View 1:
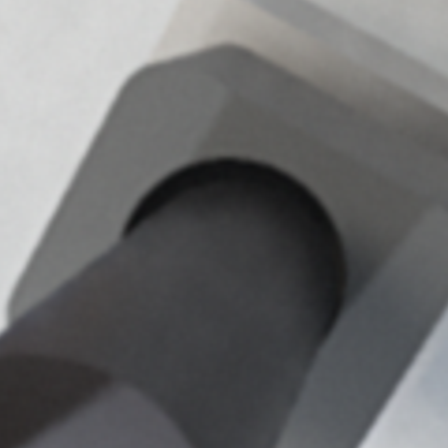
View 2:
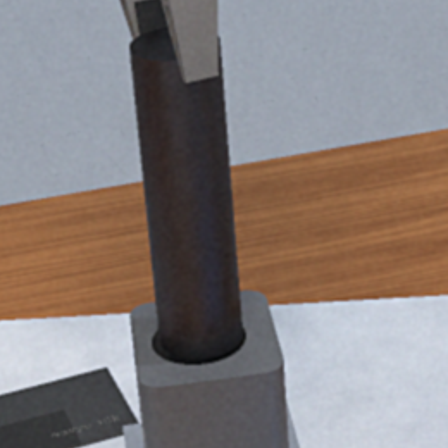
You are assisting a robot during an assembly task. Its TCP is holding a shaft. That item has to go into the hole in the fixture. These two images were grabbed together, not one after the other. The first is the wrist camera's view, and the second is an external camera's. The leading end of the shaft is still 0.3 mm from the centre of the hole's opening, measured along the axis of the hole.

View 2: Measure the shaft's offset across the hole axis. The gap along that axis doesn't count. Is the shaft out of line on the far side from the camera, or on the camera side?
On the far side from the camera, 1.3 mm.
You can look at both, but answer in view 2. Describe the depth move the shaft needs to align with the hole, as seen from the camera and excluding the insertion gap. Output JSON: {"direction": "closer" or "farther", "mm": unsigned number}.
{"direction": "closer", "mm": 1.3}
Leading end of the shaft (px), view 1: [233, 283]
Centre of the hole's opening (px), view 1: [229, 273]
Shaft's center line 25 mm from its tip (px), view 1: [206, 317]
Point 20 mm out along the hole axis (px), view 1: [206, 298]
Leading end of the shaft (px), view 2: [201, 335]
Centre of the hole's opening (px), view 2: [199, 338]
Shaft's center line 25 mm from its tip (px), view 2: [195, 275]
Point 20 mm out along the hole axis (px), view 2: [194, 290]
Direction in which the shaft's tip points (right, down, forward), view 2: [0.05, 0.90, 0.42]
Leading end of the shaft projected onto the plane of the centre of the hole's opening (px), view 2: [201, 336]
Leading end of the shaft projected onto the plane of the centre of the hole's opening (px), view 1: [233, 283]
